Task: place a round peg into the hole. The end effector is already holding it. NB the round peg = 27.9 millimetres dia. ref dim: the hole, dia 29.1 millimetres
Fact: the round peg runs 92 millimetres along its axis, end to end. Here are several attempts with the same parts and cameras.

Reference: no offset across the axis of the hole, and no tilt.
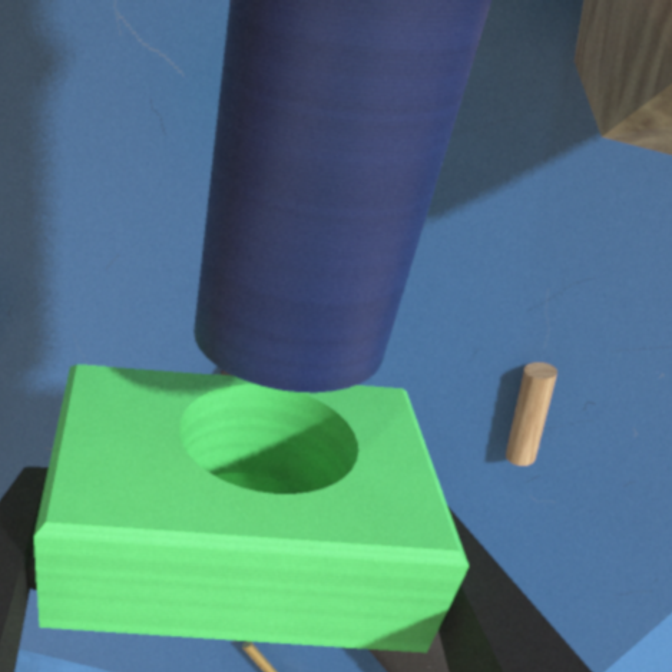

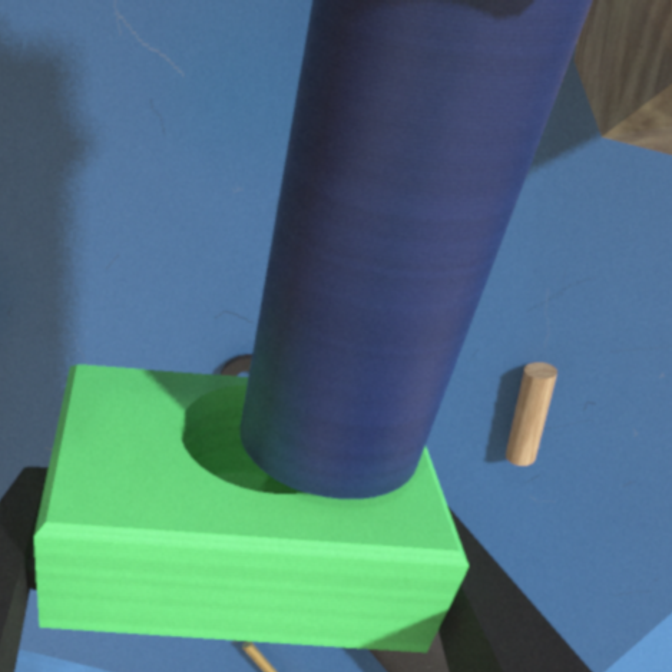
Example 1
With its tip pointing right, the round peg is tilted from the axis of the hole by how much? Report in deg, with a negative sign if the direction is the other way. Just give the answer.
0
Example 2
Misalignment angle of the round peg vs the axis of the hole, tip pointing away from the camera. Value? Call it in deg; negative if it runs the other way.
0
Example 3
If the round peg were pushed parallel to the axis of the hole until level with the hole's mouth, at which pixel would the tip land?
[324, 454]
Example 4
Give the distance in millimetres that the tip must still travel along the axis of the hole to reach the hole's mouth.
2.8 mm

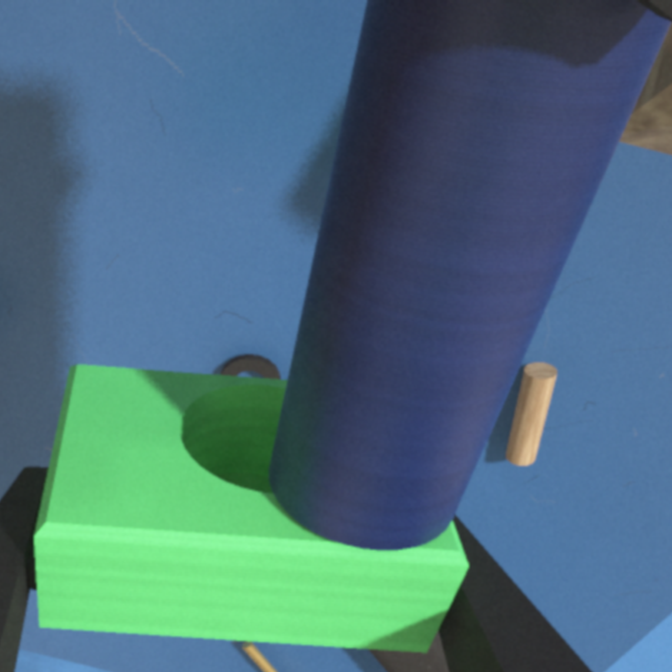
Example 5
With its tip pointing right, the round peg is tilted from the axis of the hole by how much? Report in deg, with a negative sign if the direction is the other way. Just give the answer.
0
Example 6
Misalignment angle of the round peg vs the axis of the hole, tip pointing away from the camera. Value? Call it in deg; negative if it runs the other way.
0
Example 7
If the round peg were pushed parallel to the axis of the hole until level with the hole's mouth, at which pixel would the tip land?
[359, 490]
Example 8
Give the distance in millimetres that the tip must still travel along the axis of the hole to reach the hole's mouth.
1.1 mm
